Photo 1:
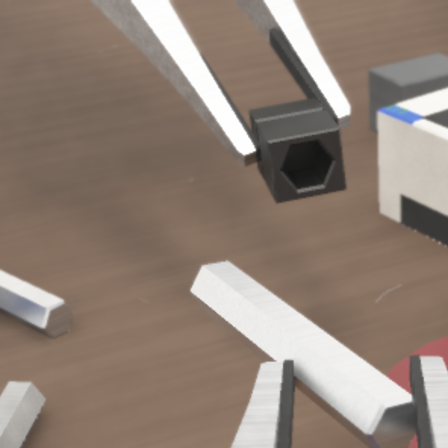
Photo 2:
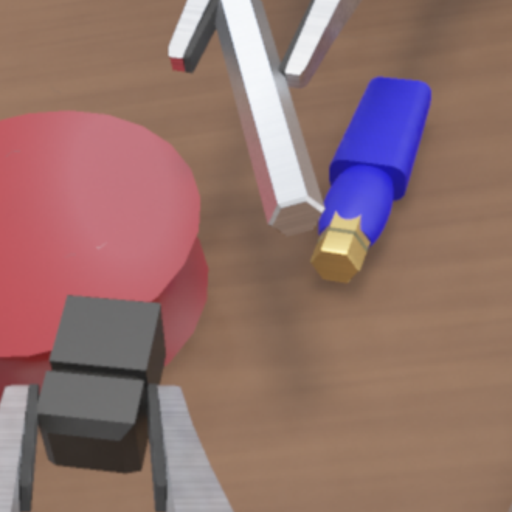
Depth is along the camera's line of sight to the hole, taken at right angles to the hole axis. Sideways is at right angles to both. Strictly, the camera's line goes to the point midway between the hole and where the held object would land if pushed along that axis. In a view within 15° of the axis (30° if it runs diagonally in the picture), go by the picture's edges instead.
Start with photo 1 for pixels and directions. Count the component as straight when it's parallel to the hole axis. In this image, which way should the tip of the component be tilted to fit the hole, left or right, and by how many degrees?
Right, 17 degrees
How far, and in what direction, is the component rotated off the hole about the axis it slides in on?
9 degrees clockwise
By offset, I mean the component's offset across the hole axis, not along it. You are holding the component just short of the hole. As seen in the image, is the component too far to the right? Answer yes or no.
No
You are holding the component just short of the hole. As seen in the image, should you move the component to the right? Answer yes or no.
Yes
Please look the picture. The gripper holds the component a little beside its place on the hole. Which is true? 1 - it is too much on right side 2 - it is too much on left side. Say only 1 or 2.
2
